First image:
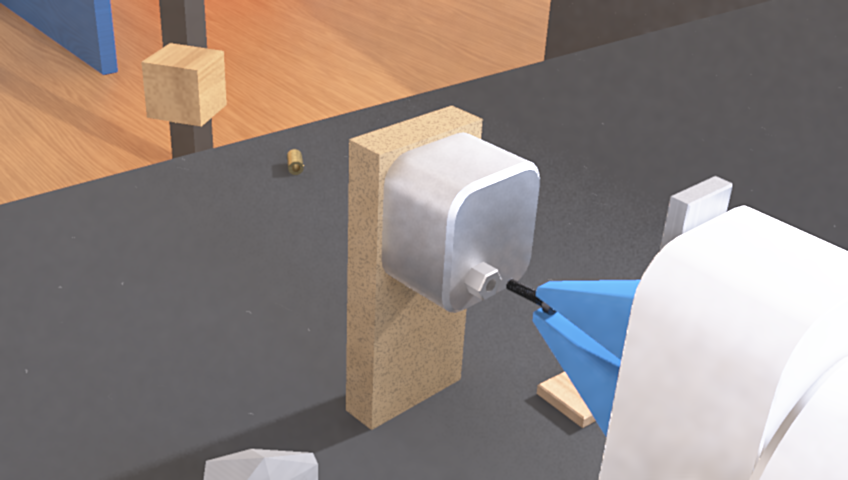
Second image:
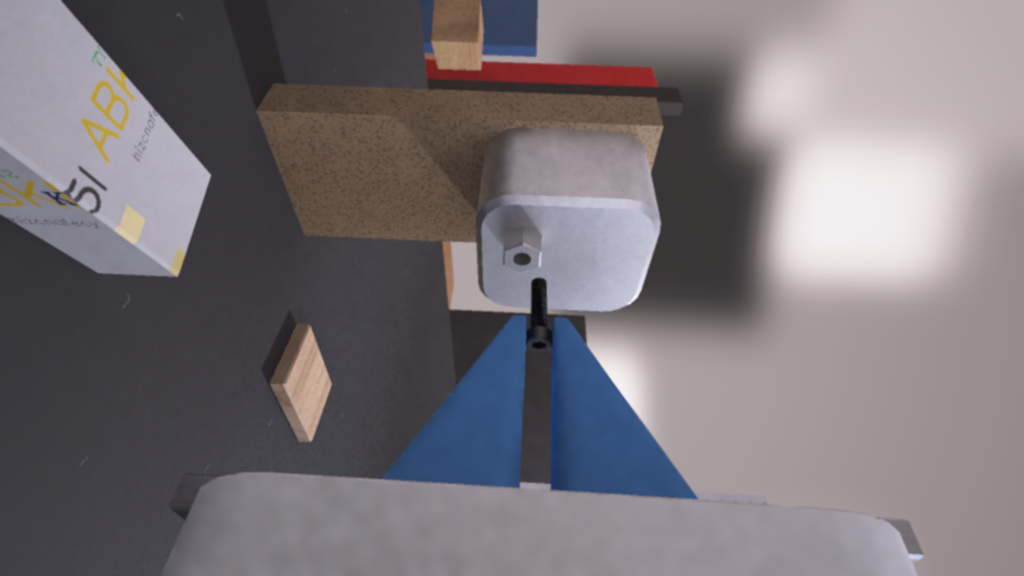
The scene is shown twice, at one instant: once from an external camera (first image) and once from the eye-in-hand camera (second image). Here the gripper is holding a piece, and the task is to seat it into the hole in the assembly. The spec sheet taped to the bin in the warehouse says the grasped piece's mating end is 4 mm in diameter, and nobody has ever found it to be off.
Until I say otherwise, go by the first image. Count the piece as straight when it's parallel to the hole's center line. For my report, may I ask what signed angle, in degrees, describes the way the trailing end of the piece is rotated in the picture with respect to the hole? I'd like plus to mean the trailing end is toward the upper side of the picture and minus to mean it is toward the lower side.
+2°

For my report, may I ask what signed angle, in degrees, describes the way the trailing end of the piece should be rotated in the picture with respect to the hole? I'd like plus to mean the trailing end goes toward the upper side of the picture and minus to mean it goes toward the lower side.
-2°

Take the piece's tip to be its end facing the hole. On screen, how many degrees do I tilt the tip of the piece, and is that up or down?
2°, up

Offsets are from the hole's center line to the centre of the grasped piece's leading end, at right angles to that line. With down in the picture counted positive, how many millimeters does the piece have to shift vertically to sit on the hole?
3 mm

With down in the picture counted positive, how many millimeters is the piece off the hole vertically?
-3 mm

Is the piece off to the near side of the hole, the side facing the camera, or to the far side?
near
